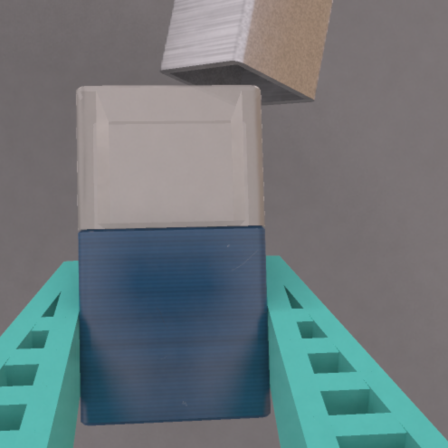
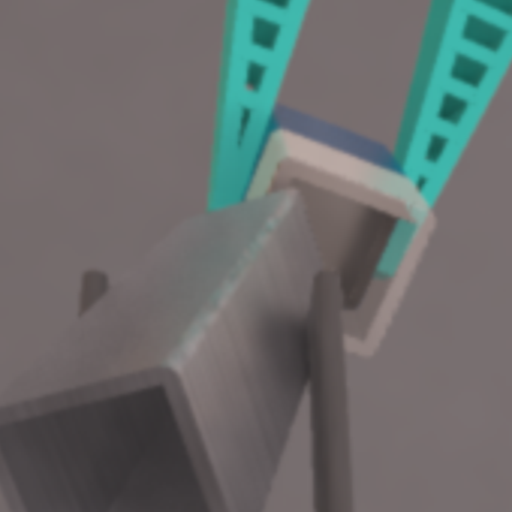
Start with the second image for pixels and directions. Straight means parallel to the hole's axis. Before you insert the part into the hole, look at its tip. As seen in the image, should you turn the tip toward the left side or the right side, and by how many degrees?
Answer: The left side, 11 degrees
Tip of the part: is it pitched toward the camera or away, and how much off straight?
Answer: Away, 7°
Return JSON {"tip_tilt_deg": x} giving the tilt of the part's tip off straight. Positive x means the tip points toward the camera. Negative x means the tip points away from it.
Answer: {"tip_tilt_deg": -7}
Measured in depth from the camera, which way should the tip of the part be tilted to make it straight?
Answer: Toward the camera
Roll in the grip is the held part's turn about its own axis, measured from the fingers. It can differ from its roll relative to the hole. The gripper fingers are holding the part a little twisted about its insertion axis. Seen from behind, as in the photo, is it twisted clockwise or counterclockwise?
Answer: Counterclockwise
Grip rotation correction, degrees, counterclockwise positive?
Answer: -19°
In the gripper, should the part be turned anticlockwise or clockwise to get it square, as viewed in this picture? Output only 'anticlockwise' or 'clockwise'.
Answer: clockwise
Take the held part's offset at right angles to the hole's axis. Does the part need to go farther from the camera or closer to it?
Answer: Farther from the camera, by 3.8 mm.
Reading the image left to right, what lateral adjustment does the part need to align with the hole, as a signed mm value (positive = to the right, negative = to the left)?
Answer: +11.4 mm
